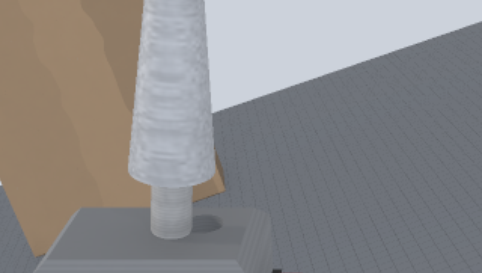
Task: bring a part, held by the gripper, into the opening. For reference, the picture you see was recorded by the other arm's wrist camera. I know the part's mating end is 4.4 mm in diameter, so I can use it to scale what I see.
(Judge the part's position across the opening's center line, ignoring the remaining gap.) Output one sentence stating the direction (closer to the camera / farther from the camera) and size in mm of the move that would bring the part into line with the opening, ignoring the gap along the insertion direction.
Move it 2 mm farther from the camera.
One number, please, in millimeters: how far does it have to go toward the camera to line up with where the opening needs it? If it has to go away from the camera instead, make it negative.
-2 mm
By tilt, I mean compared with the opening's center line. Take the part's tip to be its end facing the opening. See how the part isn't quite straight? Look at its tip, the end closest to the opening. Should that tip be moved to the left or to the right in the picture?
Right
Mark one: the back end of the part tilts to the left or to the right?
right
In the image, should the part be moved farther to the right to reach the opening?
Yes
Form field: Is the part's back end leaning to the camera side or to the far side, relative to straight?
The back end leans 2° to the camera side.
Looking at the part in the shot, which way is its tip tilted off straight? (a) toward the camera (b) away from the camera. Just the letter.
b
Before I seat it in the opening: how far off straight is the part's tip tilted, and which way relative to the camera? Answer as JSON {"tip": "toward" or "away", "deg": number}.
{"tip": "away", "deg": 2}
